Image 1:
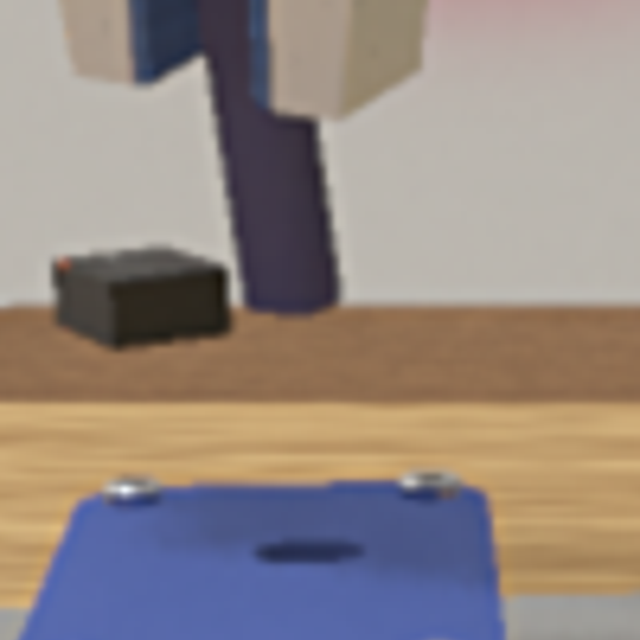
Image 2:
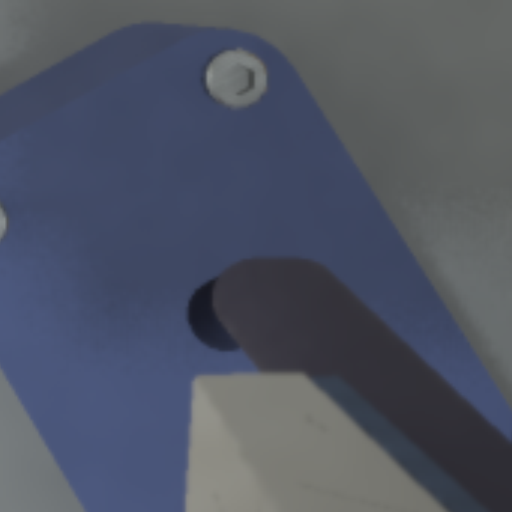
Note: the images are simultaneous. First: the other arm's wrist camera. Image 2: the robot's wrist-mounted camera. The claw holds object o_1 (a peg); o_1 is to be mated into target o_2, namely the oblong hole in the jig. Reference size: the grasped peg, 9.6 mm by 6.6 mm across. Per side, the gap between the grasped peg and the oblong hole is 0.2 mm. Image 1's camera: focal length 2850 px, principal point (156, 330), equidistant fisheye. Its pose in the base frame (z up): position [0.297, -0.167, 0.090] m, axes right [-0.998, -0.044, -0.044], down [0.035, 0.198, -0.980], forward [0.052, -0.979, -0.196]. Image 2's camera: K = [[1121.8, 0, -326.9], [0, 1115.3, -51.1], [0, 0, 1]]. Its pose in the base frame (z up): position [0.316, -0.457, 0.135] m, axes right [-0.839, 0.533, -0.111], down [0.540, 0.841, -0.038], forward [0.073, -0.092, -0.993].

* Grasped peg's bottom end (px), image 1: (293, 303)
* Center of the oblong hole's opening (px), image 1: (308, 552)
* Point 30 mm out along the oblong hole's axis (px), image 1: (297, 215)
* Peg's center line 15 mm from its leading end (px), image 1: (269, 145)
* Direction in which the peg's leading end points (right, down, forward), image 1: [0.15, 0.92, 0.36]
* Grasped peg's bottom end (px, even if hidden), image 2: (273, 294)
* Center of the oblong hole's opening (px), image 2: (238, 307)
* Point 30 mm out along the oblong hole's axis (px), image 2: (406, 427)
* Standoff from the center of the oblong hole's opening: 20.8 mm
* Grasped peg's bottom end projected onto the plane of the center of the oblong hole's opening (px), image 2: (183, 237)
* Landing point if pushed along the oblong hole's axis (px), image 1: (300, 527)
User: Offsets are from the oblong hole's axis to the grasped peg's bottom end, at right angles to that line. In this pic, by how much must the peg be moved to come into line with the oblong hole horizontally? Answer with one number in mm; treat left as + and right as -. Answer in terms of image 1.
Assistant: -0.6 mm
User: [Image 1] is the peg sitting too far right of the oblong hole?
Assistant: no
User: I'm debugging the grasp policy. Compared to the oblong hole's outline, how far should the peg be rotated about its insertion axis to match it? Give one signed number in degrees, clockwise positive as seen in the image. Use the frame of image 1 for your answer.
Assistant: -30°
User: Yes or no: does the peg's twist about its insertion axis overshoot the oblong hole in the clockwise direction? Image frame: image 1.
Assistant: Yes
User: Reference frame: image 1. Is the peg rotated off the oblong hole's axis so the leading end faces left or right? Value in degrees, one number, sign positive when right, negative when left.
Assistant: 6
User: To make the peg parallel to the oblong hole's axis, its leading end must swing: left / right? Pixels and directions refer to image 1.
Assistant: Left
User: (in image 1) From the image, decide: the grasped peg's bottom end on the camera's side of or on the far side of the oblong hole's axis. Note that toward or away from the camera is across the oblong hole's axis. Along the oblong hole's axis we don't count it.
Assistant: Far side
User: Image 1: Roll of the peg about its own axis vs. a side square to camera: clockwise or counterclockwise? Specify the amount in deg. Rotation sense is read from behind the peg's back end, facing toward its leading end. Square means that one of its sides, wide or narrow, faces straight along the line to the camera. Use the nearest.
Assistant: Can't tell exactly from this view: somewhere between 48° clockwise and 19° clockwise. A closer look or another angle would help.
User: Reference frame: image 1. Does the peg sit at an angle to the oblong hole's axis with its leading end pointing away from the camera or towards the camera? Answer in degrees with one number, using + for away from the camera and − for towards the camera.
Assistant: 10
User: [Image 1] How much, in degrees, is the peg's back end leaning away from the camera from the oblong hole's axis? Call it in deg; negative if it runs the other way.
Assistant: -10
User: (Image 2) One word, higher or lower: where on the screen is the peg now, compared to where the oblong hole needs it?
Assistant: higher
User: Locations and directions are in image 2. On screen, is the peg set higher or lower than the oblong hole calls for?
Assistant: higher
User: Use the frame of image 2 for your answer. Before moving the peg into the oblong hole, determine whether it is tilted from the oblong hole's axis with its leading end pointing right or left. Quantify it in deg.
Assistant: Left, 1°
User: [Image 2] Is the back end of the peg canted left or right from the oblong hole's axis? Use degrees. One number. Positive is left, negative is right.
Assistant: -1
